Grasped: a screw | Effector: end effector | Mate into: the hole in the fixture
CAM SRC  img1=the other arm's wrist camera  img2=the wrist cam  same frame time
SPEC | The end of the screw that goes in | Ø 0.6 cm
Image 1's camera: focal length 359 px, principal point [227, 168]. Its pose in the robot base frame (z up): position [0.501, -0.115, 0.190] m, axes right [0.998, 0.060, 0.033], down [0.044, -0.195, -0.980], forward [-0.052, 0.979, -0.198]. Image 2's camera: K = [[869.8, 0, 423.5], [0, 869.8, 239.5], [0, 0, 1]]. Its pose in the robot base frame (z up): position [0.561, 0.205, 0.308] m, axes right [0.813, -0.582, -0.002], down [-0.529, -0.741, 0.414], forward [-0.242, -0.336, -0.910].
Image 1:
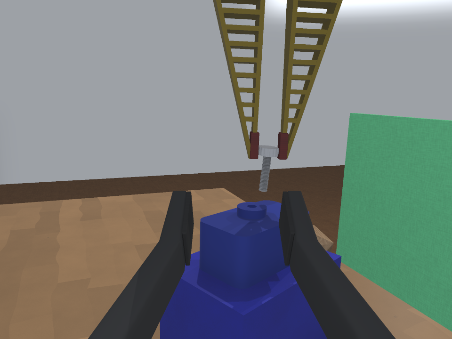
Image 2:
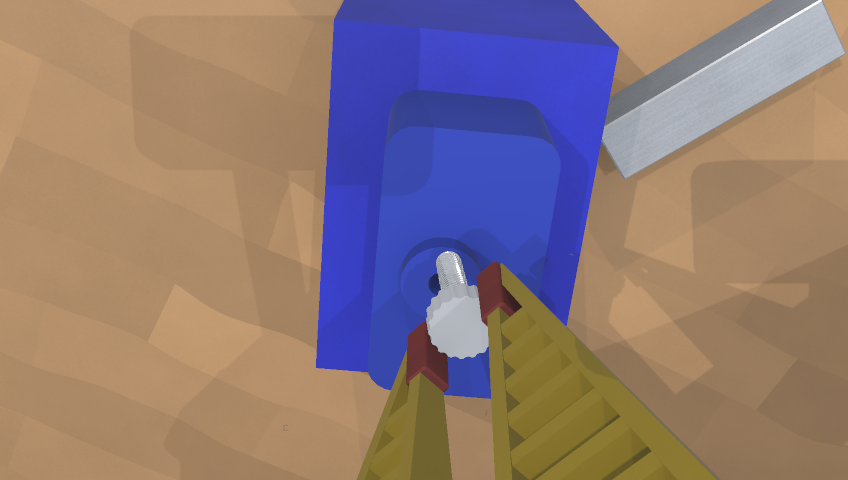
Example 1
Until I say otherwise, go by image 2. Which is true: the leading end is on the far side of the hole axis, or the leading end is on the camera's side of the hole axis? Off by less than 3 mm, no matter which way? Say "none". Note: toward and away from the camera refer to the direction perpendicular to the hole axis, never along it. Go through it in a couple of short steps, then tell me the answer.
Image 2: leading end at [448, 262], hole at [441, 284]
Image 1: leading end at [262, 190], hole at [251, 206]
Let g be the gap along the axis, d the offset away from image 2's camera, and s the offset to the right in image 2
s ≈ 1.9 mm
In image 2 it looks -5.1 mm out along the axis: 0.46 g + 0.89 d - 0.01 s = -5.1
In image 1 it looks 11.4 mm out along the axis: 0.96 g - 0.25 d - 0.15 s = 11.4
Solving: g = 9.4 mm, d = -10.6 mm
Final answer: camera's side

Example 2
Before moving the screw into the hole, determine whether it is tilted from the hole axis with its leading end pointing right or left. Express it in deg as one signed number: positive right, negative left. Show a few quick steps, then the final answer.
Leading end at [448, 262]
30 mm back along its center line: [463, 325]
If it were straight, that would be at [452, 327]
The difference has a component of 11.4 px right
At about 4.99 px/mm, that's 11.4 / 4.99 = 2.3 mm
Its tail end leans asin(2.3 / 30) = 4° that way, so its leading end points left
Final answer: -4

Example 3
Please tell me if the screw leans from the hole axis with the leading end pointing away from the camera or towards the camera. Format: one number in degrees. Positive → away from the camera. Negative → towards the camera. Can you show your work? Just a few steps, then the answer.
Leading end at [448, 262]
30 mm back along its center line: [463, 325]
If it were straight, that would be at [452, 327]
The difference has a component of 1.4 px towards the camera
At about 4.33 px/mm, that's 1.4 / 4.33 = 0.3 mm
Its tail end leans asin(0.3 / 30) = 1° that way, so its leading end points away from the camera
Final answer: 1
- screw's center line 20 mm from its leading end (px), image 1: [266, 162]
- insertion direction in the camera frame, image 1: [-0.03, 0.98, 0.20]
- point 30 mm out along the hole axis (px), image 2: [443, 348]
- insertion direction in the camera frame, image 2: [0.00, -0.41, 0.91]
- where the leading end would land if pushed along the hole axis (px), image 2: [447, 245]
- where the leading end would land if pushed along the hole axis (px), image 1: [262, 203]

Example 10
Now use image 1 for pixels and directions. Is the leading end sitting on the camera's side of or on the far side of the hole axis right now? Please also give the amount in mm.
8.1 mm to the far side
